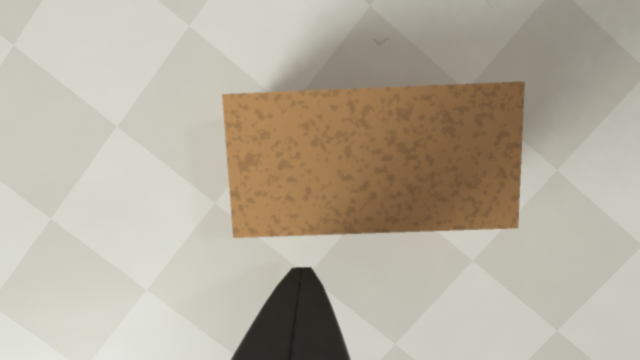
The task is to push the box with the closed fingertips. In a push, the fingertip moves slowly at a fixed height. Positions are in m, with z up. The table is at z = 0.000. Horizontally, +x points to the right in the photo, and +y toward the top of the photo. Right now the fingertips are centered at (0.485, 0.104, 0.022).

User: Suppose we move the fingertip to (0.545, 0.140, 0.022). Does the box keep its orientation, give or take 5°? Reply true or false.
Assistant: false

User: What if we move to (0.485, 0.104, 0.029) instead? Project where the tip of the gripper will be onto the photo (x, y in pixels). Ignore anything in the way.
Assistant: (300, 280)
